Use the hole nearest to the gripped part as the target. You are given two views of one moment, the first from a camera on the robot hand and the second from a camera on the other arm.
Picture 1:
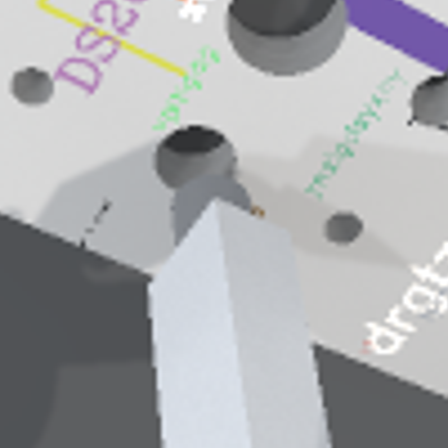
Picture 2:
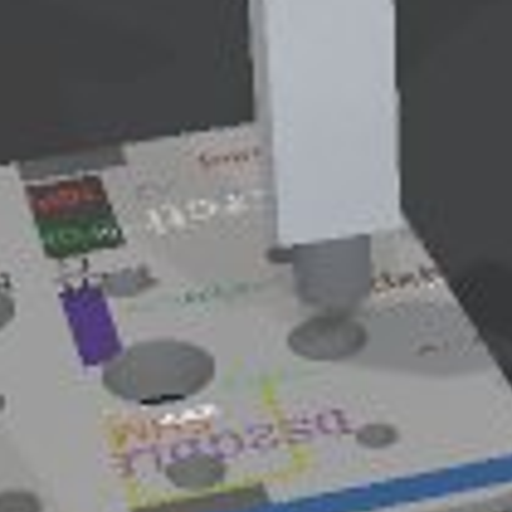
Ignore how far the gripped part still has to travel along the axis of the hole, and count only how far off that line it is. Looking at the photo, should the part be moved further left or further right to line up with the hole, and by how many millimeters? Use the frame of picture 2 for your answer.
Further left, 1 mm
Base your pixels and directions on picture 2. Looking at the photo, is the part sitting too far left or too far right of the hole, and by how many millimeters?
Too far right, 1 mm
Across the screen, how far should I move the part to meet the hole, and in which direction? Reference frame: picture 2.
1 mm to the left
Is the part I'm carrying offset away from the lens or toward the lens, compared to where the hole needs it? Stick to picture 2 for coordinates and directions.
It's offset away from the lens.
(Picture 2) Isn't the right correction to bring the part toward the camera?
Yes
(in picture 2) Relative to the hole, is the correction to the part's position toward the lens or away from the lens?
Toward the lens
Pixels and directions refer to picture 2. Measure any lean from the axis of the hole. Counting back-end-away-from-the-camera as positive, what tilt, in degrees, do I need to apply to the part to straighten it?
-3 degrees
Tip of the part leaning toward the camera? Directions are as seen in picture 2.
Yes
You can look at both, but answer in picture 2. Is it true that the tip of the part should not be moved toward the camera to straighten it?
Yes
